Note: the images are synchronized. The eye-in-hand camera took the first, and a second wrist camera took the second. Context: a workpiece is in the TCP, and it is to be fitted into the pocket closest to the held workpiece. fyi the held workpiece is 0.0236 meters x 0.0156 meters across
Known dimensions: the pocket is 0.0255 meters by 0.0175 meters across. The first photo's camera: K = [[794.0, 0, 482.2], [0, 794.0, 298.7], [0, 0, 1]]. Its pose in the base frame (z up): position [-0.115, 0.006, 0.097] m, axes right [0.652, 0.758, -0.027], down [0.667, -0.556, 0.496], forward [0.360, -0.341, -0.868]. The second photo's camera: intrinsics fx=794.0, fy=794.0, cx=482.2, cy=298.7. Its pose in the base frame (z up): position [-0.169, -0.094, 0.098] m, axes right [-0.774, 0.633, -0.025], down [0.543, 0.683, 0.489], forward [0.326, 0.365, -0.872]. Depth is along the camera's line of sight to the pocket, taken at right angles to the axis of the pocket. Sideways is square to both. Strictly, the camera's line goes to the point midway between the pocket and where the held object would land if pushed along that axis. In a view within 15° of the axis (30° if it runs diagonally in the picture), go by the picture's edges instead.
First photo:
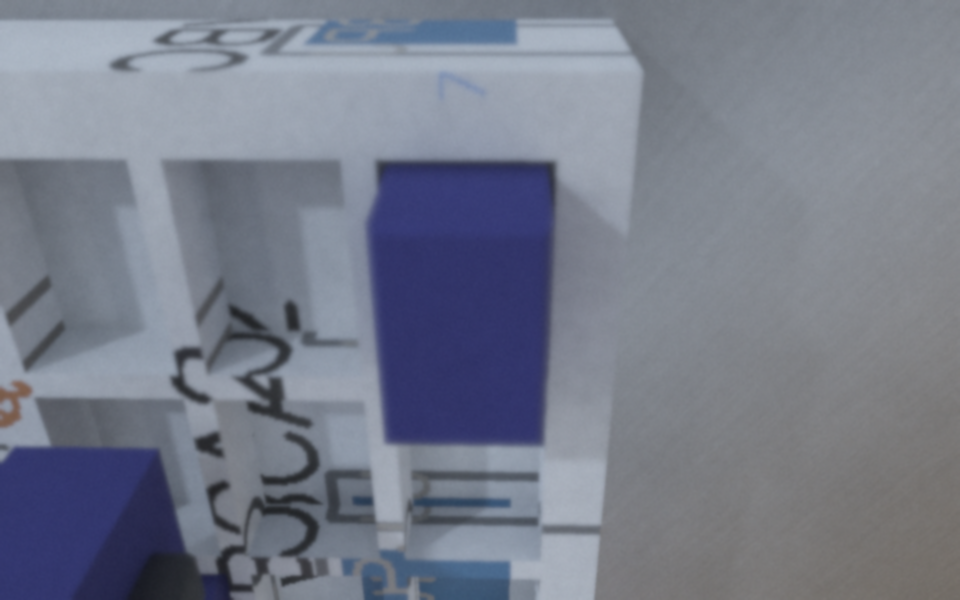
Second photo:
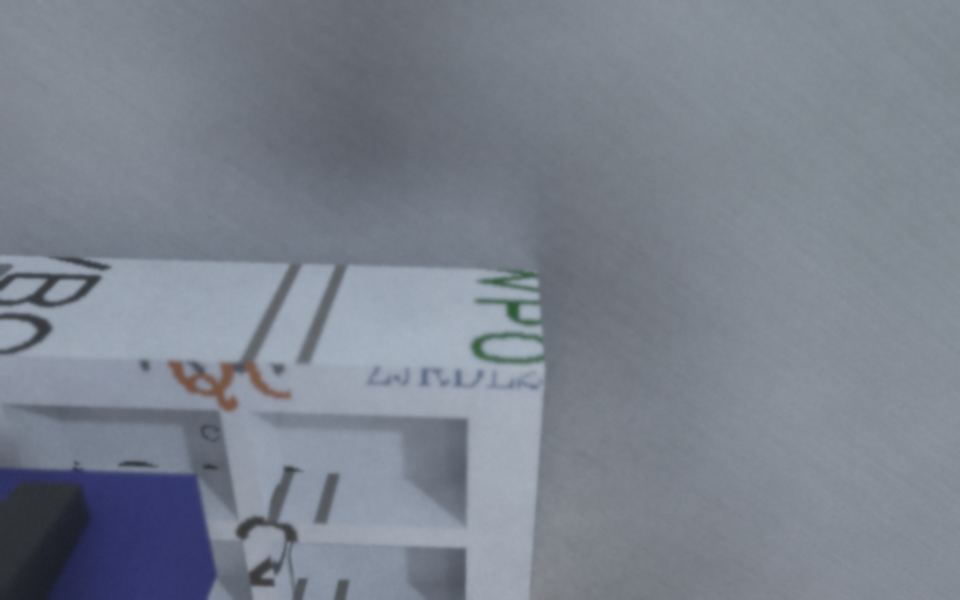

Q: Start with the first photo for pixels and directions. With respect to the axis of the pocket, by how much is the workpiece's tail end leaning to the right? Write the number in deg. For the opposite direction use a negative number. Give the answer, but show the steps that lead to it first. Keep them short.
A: Leading end at [115, 522]
10 mm back along its center line: [73, 594]
If it were straight, that would be at [74, 594]
The difference has a component of 0.3 px to the left
At about 10.1 px/mm, that's 0.3 / 10.1 = 0.0 mm
Its tail end leans asin(0.0 / 10) = 0° that way
=> 0
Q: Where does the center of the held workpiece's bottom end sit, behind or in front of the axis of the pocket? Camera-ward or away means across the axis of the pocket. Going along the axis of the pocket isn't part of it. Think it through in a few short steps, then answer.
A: The first photo: leading end at [115, 522], pocket at [133, 481]
The second photo: leading end at [106, 518], pocket at [125, 465]
Let g be the gap along the axis, d the offset away from the first photo's camera, and s the offset to the right in the first photo
s ≈ 0.6 mm
In the first photo it looks 4.8 mm out along the axis: 0.75 g + 0.66 d = 4.8
In the second photo it looks 1.4 mm across the axis (right is positive): -1.0 d = 1.4
Solving: g = 7.6 mm, d = -1.4 mm
=> in front
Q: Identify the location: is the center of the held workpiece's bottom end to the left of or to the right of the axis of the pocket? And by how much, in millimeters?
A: 0.6 mm right
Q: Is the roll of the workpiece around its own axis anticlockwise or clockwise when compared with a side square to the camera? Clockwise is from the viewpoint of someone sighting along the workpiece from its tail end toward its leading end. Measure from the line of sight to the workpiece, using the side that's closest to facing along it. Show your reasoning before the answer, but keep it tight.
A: Across its leading end, its midline runs from [54, 521] to [176, 523]
Square to the camera, that would run from [55, 496] to [173, 548]
So it's rolled about 34° anticlockwise
=> anticlockwise
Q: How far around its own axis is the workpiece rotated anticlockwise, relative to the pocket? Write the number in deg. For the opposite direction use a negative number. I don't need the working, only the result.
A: 0
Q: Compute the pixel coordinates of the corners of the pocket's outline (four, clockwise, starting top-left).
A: [33, 397], [183, 398], [221, 556], [89, 554]
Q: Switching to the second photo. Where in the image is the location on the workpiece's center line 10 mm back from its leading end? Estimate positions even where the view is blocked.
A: [64, 589]
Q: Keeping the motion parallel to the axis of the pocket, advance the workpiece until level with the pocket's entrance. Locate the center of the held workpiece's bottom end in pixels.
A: [133, 473]
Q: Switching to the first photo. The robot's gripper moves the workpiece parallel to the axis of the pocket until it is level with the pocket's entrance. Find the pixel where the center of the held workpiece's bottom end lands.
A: [142, 476]
